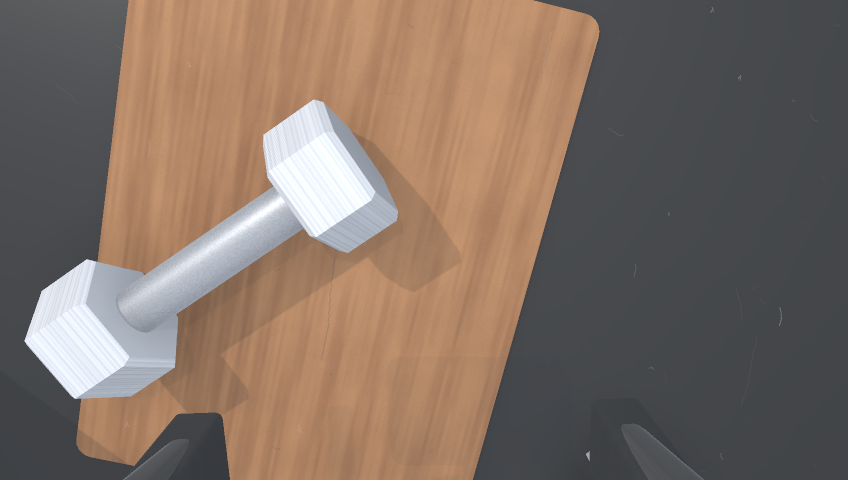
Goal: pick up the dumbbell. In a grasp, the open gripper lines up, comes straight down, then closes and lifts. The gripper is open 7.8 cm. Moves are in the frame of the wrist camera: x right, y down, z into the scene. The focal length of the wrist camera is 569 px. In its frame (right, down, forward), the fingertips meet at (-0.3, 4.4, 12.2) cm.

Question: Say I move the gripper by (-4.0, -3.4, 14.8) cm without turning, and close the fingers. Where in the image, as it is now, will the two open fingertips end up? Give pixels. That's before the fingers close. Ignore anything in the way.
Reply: (251, 262) and (415, 256)

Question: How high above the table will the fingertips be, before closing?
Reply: 3.2 cm

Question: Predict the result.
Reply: A finger hits the dumbbell on the way in.

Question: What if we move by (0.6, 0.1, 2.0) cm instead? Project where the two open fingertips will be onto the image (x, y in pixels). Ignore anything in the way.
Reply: (279, 422) and (591, 411)

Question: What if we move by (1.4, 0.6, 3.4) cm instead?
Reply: (320, 426) and (604, 416)

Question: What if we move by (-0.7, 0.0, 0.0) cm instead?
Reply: (192, 448) and (554, 436)

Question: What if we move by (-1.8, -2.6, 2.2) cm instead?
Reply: (185, 316) and (492, 305)

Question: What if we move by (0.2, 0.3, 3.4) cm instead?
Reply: (278, 412) and (561, 402)

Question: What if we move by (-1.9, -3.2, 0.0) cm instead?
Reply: (140, 301) and (502, 289)
